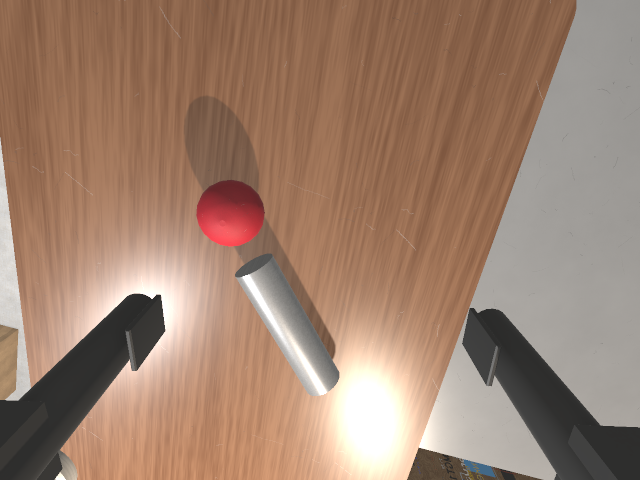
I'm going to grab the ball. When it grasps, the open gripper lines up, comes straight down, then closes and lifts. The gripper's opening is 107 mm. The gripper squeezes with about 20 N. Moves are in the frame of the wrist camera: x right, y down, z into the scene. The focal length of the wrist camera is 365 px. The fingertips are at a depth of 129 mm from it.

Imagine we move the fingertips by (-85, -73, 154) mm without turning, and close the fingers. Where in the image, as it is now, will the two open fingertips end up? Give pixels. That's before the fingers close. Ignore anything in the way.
(139, 178) and (276, 184)

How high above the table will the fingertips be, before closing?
32 mm

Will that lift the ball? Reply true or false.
false

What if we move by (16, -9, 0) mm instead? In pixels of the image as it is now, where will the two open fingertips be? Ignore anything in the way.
(207, 286) and (509, 299)

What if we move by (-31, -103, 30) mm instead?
(122, 63) and (367, 74)

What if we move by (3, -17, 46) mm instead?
(211, 257) and (433, 267)

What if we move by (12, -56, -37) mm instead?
(148, 120) and (573, 139)

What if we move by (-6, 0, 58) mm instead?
(201, 290) and (409, 299)

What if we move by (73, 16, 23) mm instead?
(363, 341) and (619, 352)

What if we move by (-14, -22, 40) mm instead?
(170, 248) and (401, 258)

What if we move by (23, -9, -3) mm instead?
(225, 288) and (533, 302)
